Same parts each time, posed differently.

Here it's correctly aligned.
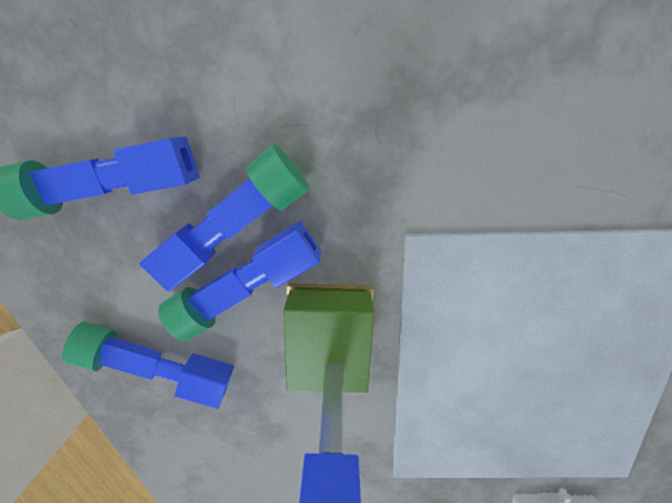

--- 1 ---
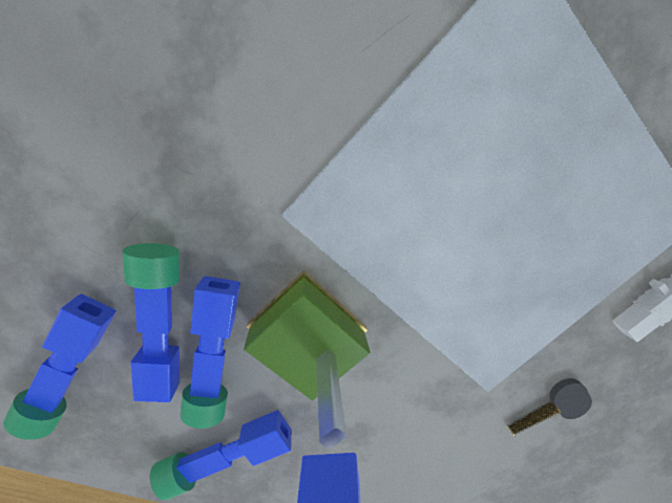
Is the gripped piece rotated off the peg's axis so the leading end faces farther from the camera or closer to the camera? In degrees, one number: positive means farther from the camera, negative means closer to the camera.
-1
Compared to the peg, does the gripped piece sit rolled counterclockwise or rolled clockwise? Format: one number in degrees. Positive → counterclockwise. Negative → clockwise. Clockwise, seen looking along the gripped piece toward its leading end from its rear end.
-38
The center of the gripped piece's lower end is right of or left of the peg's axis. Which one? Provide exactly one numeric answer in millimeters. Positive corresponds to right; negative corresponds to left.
-1
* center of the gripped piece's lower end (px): (331, 469)
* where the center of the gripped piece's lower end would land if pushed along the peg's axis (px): (329, 447)

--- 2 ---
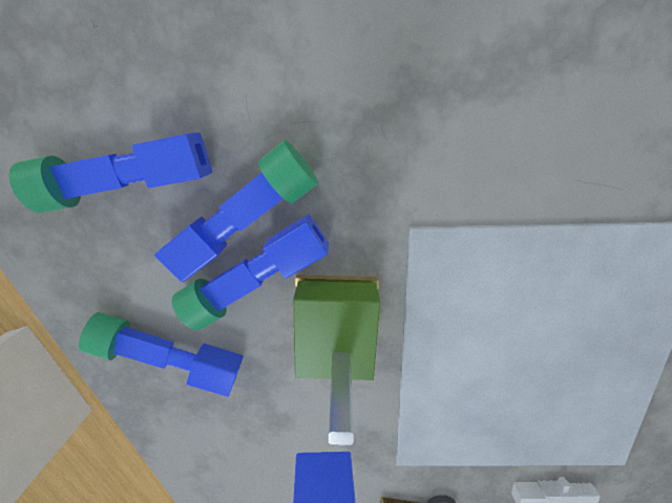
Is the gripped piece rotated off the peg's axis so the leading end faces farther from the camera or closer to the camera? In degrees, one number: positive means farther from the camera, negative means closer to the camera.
-3
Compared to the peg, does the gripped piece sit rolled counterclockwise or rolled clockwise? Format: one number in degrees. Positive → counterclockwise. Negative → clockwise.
0
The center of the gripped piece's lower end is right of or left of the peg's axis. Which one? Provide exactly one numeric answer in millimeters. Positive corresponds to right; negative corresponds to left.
-6
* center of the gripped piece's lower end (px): (323, 466)
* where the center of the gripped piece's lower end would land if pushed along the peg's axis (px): (324, 437)

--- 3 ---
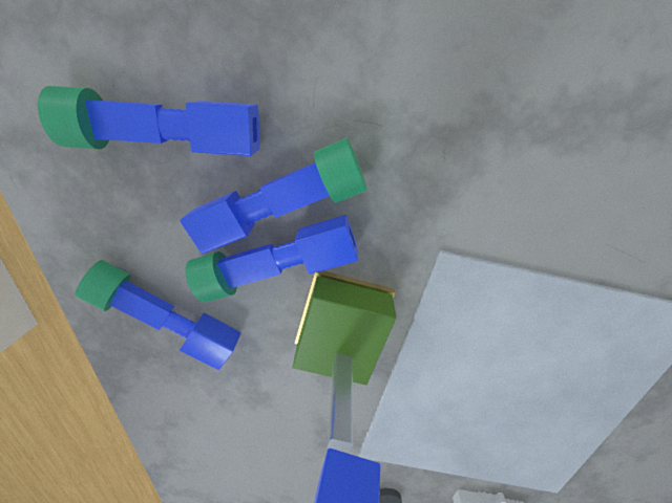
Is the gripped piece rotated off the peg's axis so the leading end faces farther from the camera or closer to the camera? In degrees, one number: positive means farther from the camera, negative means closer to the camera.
3
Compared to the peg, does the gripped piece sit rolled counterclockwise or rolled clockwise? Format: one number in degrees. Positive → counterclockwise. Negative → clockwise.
4
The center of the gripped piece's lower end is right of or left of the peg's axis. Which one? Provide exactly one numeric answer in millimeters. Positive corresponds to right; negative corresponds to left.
4
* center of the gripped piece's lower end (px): (349, 469)
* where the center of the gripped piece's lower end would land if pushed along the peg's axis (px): (349, 434)

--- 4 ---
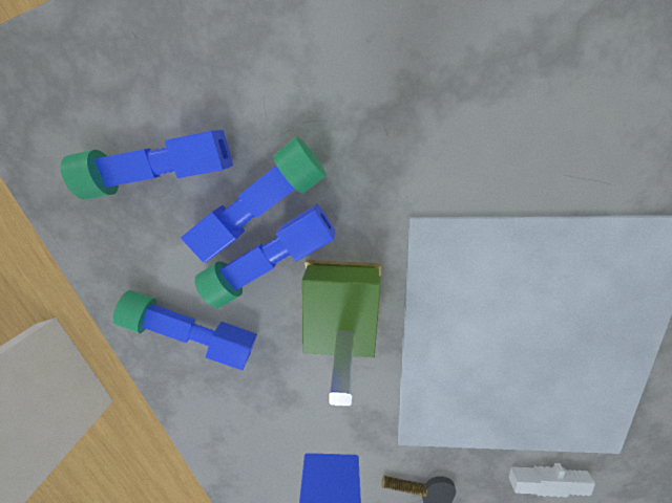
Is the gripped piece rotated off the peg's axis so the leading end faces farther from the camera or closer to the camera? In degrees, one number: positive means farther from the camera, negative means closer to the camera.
0
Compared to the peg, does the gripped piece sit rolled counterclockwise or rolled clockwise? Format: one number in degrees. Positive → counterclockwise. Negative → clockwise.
0
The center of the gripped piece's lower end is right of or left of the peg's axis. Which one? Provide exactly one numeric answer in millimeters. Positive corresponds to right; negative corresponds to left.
-1
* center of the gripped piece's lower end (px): (331, 469)
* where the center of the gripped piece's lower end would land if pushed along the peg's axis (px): (336, 403)

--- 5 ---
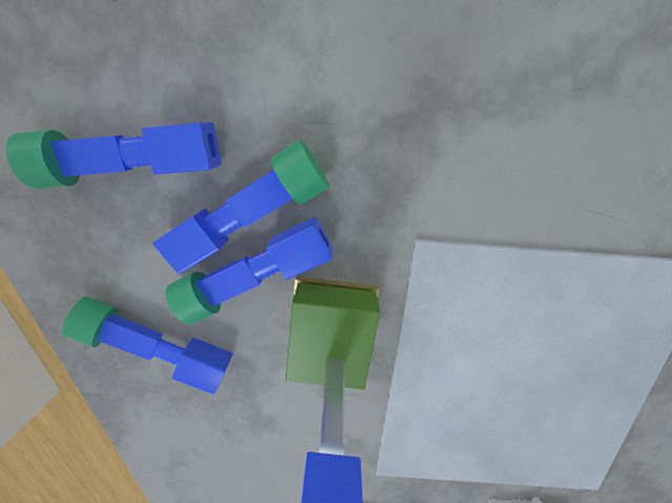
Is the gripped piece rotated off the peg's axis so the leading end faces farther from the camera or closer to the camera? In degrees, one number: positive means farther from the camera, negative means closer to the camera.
0
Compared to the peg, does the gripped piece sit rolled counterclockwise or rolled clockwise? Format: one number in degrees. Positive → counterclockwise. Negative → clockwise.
0
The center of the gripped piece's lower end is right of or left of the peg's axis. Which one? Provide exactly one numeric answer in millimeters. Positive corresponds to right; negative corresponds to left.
0
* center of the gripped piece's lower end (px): (331, 469)
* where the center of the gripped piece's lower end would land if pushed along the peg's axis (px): (332, 449)

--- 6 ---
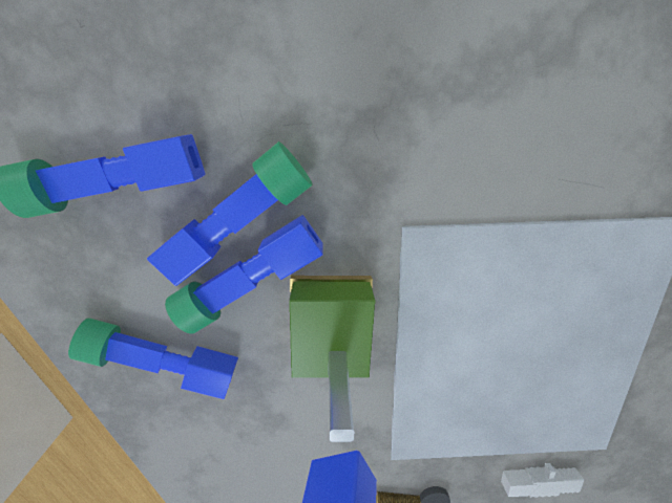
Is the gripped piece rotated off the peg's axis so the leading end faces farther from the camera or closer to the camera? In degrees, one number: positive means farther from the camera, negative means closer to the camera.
1
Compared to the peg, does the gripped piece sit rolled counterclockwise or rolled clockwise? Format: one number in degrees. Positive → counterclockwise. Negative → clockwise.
28
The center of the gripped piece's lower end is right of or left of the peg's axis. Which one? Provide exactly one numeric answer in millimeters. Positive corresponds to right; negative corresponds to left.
0
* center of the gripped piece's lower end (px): (344, 470)
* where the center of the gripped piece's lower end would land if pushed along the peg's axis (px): (341, 435)

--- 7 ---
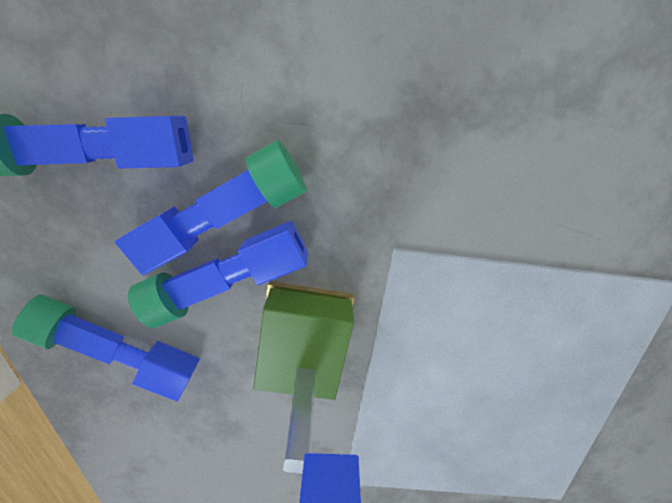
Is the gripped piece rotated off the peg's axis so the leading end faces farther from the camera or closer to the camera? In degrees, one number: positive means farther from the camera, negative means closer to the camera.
0
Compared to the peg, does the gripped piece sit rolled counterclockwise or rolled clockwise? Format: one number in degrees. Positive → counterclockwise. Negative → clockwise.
9
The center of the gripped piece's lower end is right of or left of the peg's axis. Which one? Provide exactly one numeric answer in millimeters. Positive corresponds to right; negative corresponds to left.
11
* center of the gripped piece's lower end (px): (331, 469)
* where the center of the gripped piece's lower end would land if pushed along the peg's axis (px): (331, 464)
